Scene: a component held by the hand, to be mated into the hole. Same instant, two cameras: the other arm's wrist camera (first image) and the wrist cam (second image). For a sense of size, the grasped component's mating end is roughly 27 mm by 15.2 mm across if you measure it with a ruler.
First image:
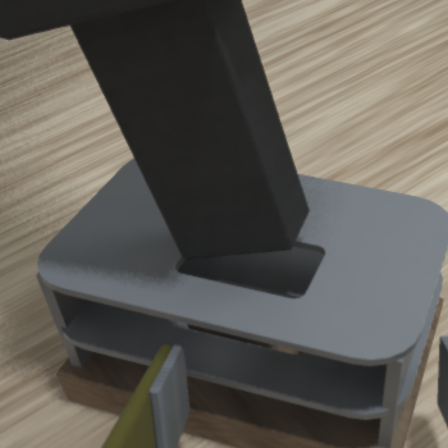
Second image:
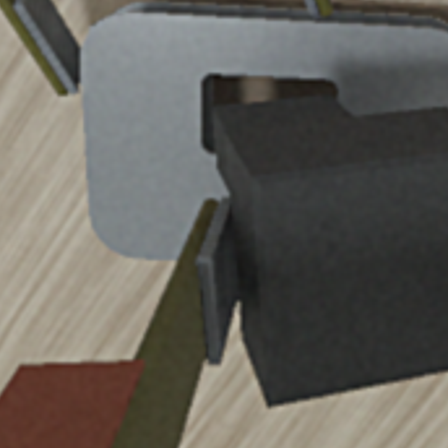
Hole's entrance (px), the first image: [251, 259]
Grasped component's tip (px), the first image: [247, 238]
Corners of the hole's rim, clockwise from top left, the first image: [206, 222], [328, 247], [301, 300], [171, 271]
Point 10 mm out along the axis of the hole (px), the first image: [248, 223]
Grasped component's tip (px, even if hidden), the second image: [273, 131]
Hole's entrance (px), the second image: [269, 117]
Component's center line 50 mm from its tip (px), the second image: [335, 213]
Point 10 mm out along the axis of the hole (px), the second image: [265, 128]
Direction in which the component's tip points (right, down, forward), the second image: [-0.33, -0.35, 0.88]
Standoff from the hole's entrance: 4 mm
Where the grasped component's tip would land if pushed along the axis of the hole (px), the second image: [275, 126]
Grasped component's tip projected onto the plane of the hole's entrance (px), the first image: [249, 252]

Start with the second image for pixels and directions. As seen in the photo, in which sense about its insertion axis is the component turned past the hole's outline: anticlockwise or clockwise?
anticlockwise

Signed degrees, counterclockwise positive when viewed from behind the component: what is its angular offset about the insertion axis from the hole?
+4

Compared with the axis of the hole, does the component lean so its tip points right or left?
Left

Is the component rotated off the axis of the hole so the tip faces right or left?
Left

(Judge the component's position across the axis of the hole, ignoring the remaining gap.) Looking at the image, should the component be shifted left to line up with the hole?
Yes

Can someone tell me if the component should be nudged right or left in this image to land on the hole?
It should be nudged left.

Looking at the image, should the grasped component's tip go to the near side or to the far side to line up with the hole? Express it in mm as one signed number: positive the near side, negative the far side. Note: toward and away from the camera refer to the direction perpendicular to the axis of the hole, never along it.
2

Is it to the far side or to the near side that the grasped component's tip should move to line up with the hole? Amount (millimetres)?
Near side, 2 mm

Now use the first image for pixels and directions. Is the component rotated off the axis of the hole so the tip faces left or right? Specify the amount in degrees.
Right, 15°

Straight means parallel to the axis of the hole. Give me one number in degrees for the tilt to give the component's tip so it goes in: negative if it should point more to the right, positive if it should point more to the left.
+15°
